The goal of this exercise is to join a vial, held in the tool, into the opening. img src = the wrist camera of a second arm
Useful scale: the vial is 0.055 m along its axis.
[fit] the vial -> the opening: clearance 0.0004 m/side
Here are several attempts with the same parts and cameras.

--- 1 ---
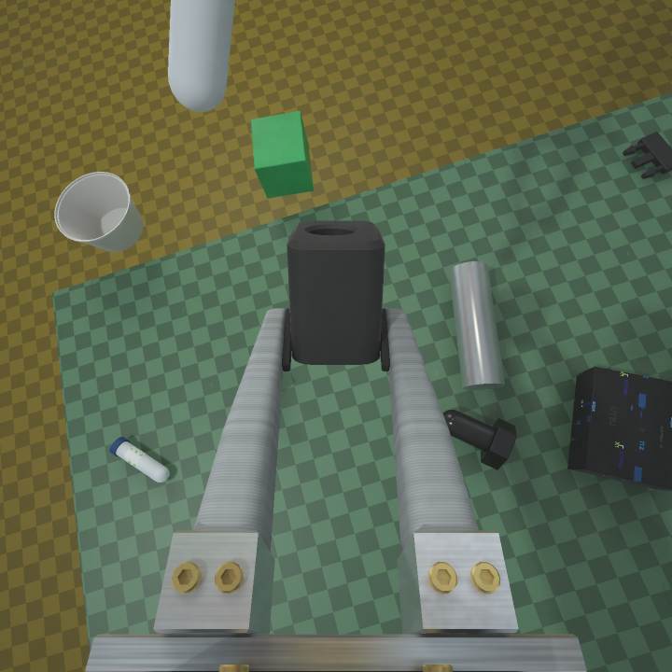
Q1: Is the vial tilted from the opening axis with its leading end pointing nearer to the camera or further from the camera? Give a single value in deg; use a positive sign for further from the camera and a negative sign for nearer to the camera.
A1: 10
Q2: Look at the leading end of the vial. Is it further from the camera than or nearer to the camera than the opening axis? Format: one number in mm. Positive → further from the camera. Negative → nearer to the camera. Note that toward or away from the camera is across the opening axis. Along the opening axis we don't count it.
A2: -6
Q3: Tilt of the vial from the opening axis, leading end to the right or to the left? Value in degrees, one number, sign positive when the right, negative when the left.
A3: -13
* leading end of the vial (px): (195, 110)
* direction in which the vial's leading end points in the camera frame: [-0.25, 0.81, 0.54]

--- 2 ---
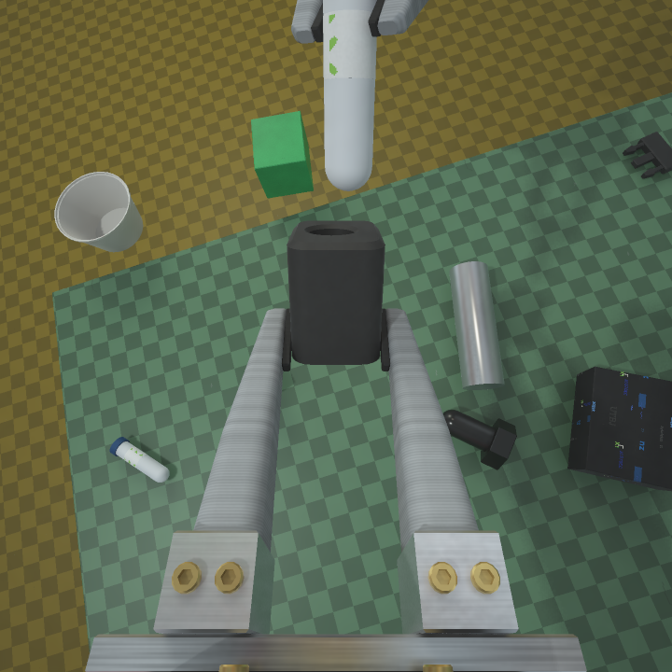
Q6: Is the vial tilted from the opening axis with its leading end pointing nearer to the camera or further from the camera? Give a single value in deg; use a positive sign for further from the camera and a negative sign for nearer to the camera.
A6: 0
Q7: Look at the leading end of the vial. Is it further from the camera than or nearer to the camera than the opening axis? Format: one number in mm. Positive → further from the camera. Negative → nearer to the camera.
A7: -2
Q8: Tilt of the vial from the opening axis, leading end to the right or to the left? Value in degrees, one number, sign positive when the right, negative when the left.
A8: 0
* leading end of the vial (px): (348, 190)
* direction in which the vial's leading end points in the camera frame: [0.00, 0.90, 0.43]

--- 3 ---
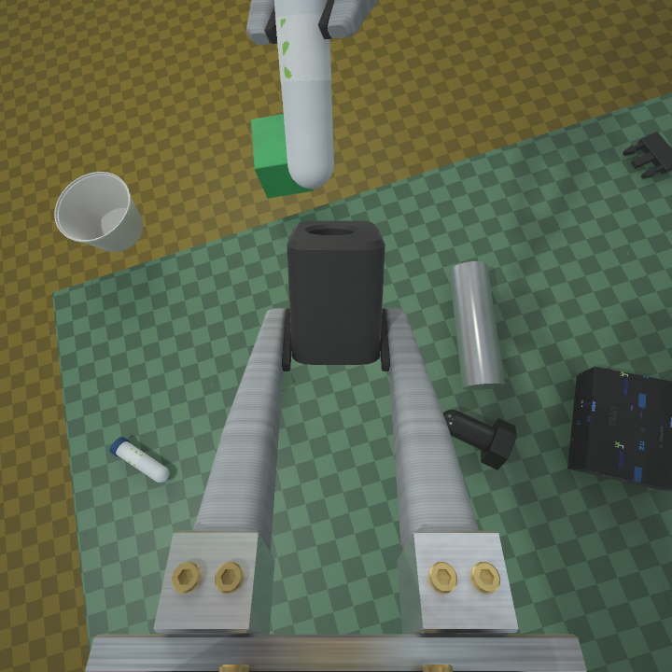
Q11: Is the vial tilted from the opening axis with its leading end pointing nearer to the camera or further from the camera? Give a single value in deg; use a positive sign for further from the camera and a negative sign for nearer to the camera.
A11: 5
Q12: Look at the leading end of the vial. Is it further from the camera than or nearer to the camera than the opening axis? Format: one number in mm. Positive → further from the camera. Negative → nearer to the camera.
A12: 3
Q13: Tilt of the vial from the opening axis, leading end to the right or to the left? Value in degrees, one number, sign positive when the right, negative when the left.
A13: 2
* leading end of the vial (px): (312, 187)
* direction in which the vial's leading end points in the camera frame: [0.03, 0.86, 0.50]

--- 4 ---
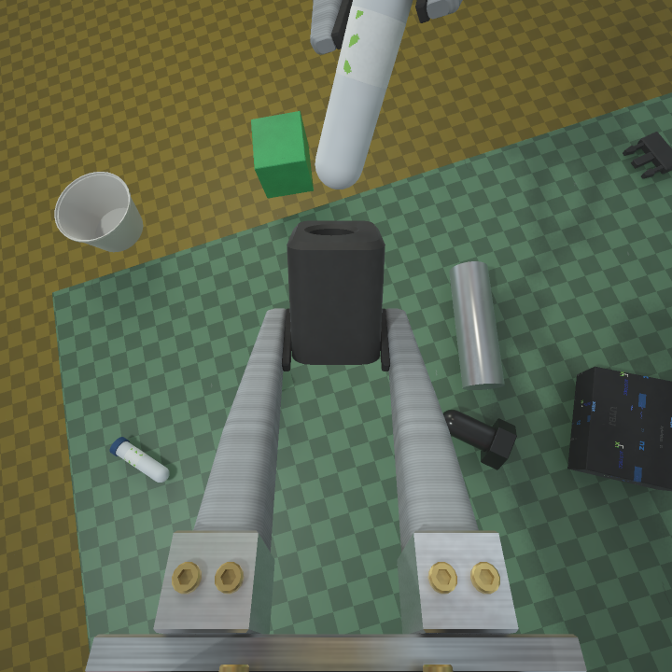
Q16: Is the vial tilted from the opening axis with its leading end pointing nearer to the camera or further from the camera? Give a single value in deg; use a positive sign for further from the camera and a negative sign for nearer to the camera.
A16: 8
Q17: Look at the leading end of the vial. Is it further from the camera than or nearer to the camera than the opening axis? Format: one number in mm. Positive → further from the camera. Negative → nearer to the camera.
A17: -3
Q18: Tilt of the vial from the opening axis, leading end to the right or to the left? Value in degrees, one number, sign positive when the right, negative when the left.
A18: -15
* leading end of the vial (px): (332, 187)
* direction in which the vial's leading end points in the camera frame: [-0.27, 0.80, 0.53]
